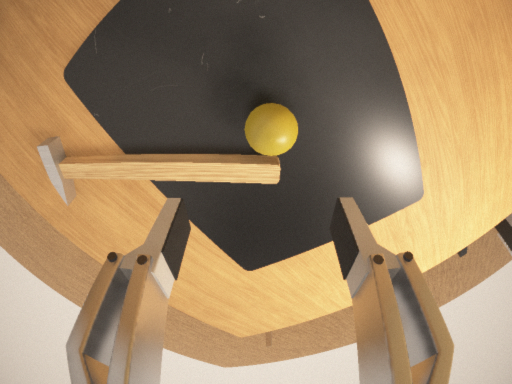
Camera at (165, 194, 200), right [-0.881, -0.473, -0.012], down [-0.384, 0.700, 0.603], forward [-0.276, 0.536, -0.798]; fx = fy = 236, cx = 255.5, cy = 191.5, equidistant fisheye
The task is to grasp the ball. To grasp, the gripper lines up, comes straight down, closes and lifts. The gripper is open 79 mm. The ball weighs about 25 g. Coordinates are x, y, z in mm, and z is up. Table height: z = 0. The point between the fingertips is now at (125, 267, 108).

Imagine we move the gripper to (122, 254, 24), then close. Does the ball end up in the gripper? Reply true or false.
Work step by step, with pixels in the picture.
Open fingertips: (221, 134) and (318, 134)
Their height above the table: 24 mm
Way in: clear.
The fingers overlap it by 18 mm from their tips.
Width at the pads: 41 mm
Once gripped, the pads press on it about 10° from head-on.
Weight: about 25 g
Center of mass: (271, 129), 2 mm horizontally from the middle of where it's gripped
The pads can hold that.
Answer: true

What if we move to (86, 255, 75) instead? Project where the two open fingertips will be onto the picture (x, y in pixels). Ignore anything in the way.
(261, 188) and (372, 188)

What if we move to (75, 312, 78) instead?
(238, 246) and (334, 244)

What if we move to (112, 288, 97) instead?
(200, 229) and (322, 229)

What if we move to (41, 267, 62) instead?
(302, 212) and (389, 210)

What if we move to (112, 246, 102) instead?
(225, 188) and (370, 188)

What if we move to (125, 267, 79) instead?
(198, 183) and (322, 182)

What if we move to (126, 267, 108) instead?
(184, 212) and (330, 212)

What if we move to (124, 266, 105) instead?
(190, 208) and (334, 208)
